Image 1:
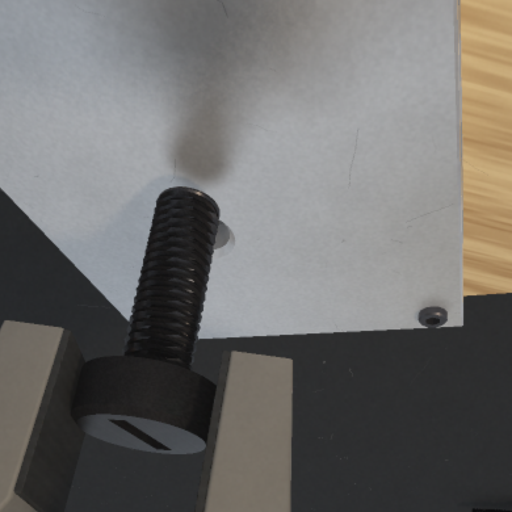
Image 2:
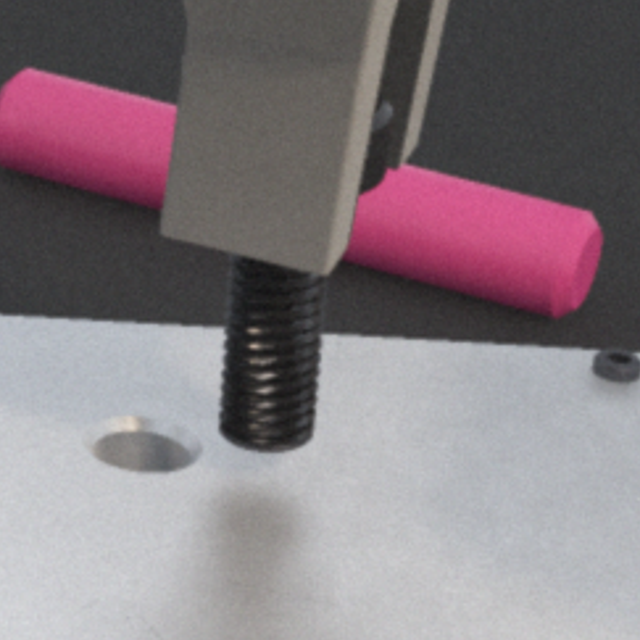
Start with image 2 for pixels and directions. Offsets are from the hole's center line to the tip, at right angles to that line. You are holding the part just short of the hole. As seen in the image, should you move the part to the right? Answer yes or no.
No
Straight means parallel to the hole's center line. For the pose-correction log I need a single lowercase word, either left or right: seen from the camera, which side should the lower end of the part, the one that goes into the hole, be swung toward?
left
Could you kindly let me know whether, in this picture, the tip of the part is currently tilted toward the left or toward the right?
The tip is tilted toward the right.
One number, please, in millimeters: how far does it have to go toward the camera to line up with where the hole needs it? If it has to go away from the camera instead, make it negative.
-2.6 mm
